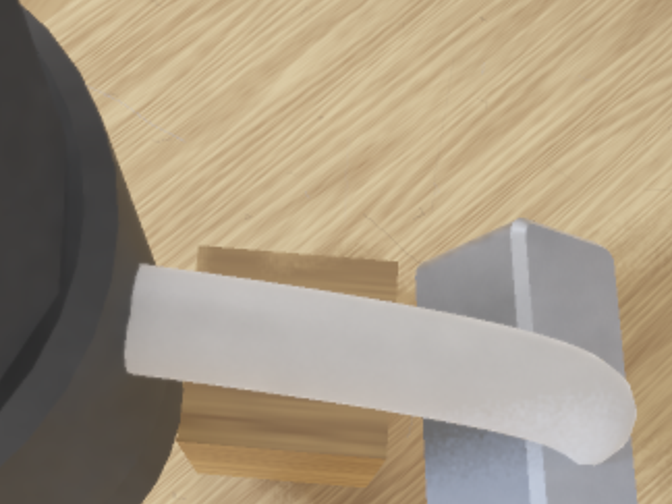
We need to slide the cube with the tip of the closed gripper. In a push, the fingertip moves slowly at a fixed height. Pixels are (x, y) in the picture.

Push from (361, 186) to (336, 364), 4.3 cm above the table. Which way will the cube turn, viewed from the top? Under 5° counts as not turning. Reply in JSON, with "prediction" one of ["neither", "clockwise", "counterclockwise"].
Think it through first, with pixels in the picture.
In the picture, it goes mostly down.
The center of mass is at (289, 376). Projected to the push's height, it's at (289, 363).
The push's line passes right of the center of mass.
Pushing down, right of the center of mass, turns it clockwise.
Answer: {"prediction": "clockwise"}
